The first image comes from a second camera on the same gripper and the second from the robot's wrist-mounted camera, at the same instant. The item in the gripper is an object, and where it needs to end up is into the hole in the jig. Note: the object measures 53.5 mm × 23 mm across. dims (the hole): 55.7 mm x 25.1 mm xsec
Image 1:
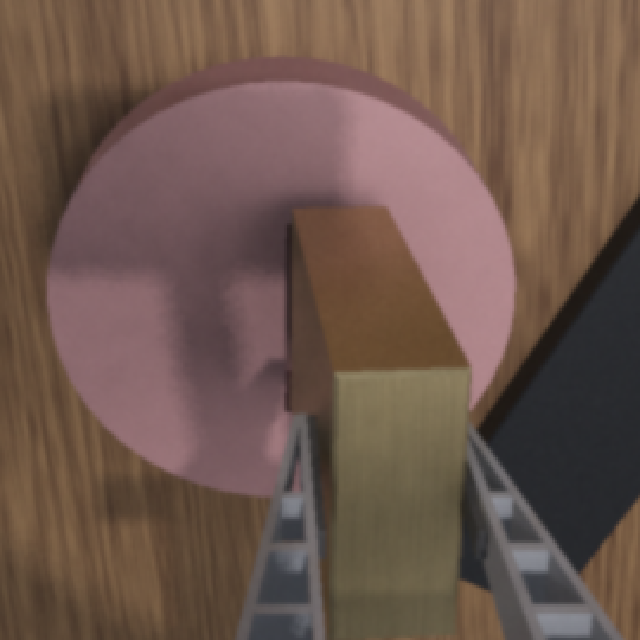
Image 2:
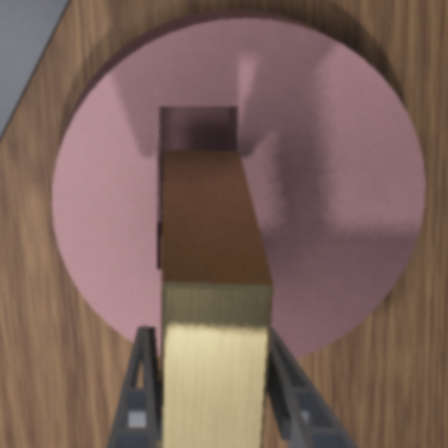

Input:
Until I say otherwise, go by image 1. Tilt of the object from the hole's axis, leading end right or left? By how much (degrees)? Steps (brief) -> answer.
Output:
Leading end at (337, 307)
50 mm back along its center line: (370, 418)
If it were straight, that would be at (354, 432)
The difference has a component of 17.6 px right
At about 5.01 px/mm, that's 17.6 / 5.01 = 3.5 mm
Its back end leans asin(3.5 / 50) = 4° that way, so its leading end points left
So: Left, 4°
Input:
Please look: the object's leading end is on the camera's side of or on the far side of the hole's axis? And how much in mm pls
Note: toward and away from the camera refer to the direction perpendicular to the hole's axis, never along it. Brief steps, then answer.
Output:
Image 1: leading end at (337, 307), hole at (333, 321)
Image 2: leading end at (198, 229), hole at (196, 190)
Let g be the gap along the axis, d the offset away from image 1's camera, and s the offset to the right in image 1
s ≈ 1.3 mm
In image 1 it looks -3.4 mm out along the axis: 0.51 g + 0.86 d = -3.4
In image 2 it looks 12.0 mm out along the axis: 0.36 g - 0.92 d - 0.14 s = 12.0
Solving: g = 9.4 mm, d = -9.5 mm
So: Camera's side, 9.5 mm
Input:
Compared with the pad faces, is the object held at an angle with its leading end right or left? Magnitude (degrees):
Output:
Left, 4°
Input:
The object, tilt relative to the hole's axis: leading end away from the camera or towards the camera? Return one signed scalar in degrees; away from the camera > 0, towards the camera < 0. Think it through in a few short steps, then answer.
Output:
Leading end at (337, 307)
50 mm back along its center line: (370, 418)
If it were straight, that would be at (354, 432)
The difference has a component of 10.8 px towards the camera
At about 4.22 px/mm, that's 10.8 / 4.22 = 2.6 mm
Its back end leans asin(2.6 / 50) = 3° that way, so its leading end points away from the camera
So: 3
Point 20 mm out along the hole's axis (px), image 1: (339, 364)
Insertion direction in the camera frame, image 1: [0.00, -0.33, 0.95]
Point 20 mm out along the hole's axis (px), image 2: (203, 213)
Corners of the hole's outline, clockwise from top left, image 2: (158, 106), (238, 106), (232, 269), (156, 269)
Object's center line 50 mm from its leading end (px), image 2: (206, 319)
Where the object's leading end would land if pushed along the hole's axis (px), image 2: (195, 217)
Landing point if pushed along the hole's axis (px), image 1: (334, 288)
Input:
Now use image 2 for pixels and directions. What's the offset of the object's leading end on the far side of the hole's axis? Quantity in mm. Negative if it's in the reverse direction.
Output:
9.2
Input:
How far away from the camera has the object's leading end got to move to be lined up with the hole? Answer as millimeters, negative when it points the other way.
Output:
-9.2
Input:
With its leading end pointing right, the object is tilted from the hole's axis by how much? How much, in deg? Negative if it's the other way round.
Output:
4
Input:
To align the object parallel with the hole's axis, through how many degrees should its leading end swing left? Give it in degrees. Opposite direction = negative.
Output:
4
